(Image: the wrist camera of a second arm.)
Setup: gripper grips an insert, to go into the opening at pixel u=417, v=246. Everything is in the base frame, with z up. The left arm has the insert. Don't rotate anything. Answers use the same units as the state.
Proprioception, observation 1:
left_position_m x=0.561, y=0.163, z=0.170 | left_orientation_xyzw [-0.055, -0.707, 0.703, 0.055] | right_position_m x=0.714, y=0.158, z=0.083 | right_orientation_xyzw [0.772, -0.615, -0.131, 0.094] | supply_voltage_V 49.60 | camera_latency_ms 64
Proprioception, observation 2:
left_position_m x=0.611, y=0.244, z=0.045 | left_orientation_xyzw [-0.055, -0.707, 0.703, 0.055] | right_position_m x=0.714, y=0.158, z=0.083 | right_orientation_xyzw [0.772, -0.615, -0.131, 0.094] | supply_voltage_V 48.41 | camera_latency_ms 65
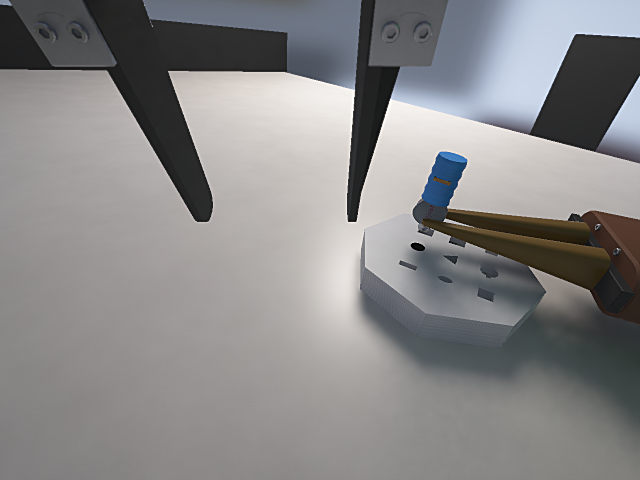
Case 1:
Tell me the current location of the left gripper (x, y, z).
x=0.611, y=0.244, z=0.045
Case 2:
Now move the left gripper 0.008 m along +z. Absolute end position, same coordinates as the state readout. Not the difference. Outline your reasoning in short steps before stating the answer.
Now at x=0.611, y=0.244, z=0.045
Move by x=0.000, y=0.000, z=0.008
x: 0.611 + 0.000 = 0.611
y: 0.244 + 0.000 = 0.244
z: 0.045 + 0.008 = 0.053
Answer: x=0.611, y=0.244, z=0.053
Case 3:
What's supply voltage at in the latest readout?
48.41 V
